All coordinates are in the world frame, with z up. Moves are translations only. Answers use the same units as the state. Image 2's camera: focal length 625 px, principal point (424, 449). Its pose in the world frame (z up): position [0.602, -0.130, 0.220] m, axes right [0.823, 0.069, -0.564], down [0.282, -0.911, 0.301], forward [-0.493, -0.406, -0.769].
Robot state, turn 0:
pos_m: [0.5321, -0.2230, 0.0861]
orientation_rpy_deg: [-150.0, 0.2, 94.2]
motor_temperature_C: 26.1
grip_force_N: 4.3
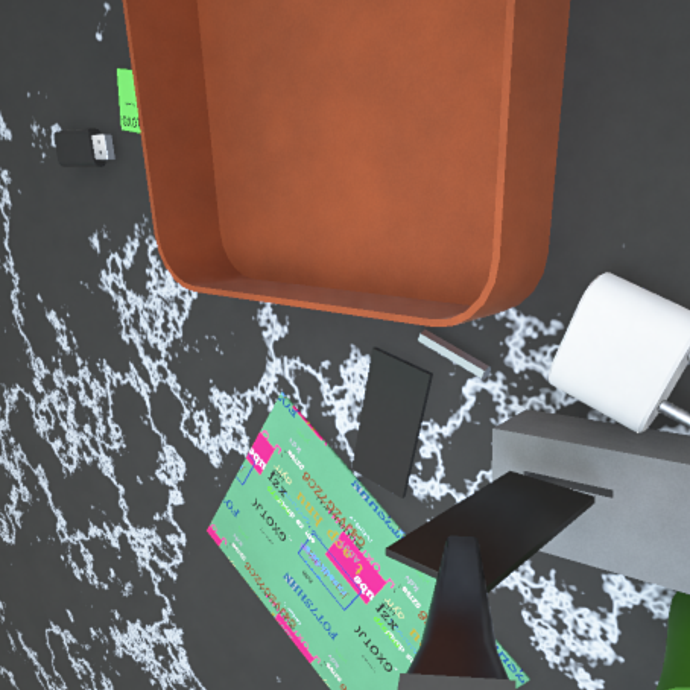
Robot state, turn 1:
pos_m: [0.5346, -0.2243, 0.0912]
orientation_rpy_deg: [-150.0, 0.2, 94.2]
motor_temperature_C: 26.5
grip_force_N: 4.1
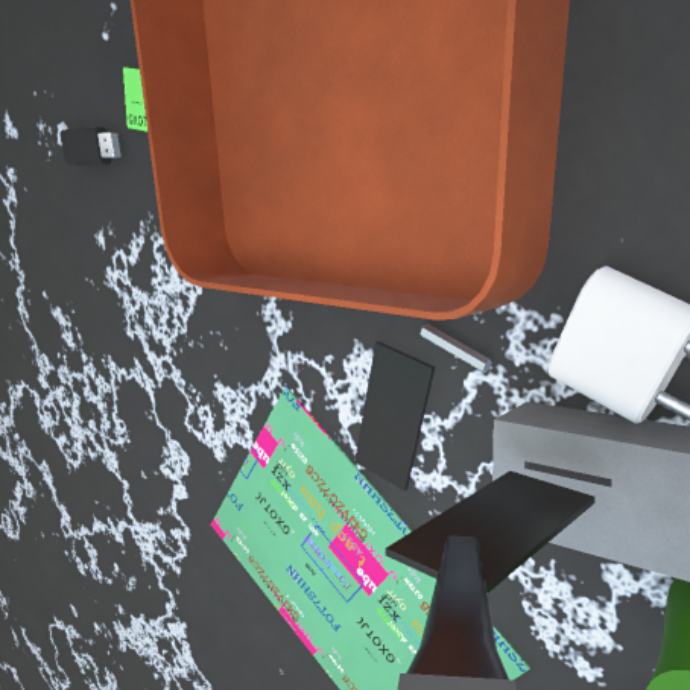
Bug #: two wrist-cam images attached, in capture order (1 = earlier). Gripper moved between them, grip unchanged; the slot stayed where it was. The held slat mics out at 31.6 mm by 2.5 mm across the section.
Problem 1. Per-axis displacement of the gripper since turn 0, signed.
[0.0025, -0.0013, 0.0051]
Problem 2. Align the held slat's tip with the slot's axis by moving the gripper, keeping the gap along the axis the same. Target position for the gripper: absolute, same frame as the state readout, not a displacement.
[0.5347, -0.2244, 0.0912]
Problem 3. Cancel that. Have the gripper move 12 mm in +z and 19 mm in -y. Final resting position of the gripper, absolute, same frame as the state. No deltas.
[0.5346, -0.2433, 0.1032]
